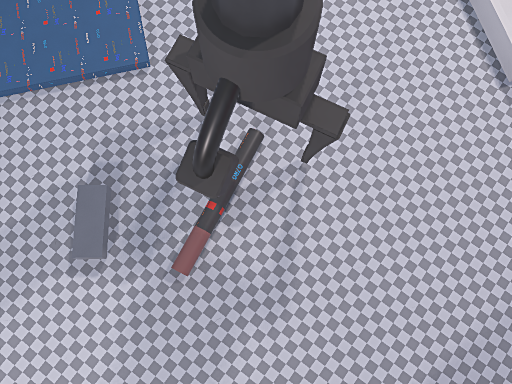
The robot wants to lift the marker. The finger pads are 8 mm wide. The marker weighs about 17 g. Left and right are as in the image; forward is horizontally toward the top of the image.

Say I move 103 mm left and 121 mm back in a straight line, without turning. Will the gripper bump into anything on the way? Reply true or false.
true
